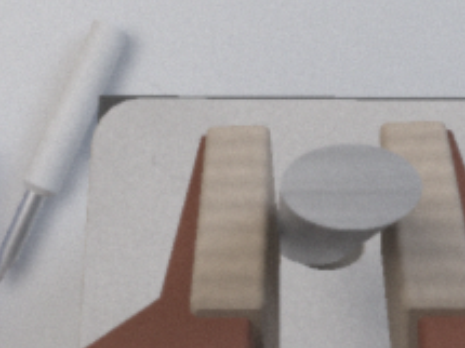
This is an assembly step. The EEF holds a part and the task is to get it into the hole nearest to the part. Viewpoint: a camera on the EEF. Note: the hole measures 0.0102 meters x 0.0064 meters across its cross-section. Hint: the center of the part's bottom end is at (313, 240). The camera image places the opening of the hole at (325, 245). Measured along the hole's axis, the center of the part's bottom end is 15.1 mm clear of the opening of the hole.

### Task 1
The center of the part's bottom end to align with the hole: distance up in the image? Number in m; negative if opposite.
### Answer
0.000

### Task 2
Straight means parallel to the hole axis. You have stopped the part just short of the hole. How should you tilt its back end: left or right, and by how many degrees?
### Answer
Left, 4°

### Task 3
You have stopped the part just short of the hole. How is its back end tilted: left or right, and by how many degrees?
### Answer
Right, 4°

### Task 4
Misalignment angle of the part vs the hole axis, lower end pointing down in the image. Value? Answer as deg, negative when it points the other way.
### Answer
1

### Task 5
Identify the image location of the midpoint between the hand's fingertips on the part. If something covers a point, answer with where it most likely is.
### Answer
(327, 191)

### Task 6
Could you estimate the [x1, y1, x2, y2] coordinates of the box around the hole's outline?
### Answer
[287, 220, 363, 270]

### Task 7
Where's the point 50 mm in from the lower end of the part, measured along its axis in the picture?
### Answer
(343, 196)

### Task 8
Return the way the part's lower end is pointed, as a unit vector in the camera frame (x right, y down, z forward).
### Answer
[0.06, 0.36, 0.93]

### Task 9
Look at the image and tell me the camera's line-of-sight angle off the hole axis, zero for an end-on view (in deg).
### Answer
2°

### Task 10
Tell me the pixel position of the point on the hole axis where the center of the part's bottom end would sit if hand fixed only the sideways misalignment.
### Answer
(324, 239)

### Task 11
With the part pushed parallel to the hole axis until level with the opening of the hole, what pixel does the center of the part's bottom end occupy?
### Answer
(315, 245)
